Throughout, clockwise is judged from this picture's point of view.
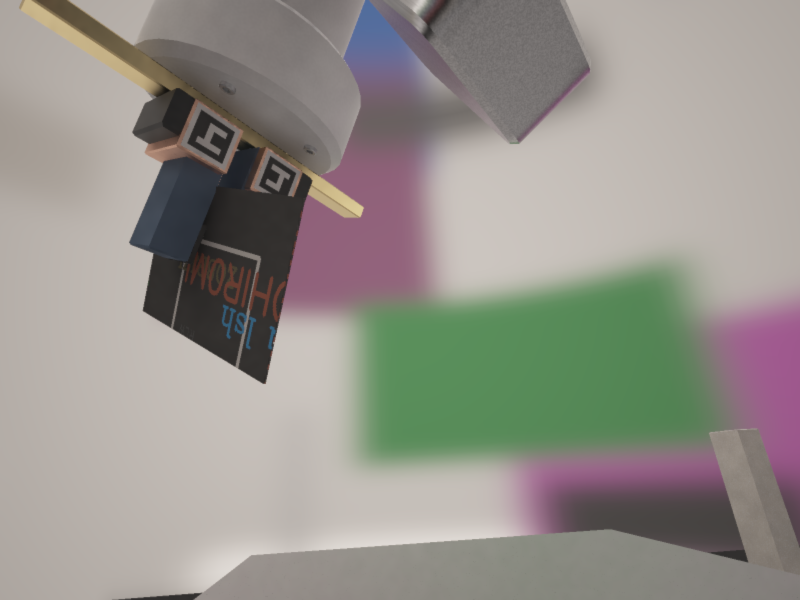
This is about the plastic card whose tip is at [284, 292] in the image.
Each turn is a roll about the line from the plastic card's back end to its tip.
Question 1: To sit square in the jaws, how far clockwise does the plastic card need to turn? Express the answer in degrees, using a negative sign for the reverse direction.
12
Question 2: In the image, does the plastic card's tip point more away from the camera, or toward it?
Toward
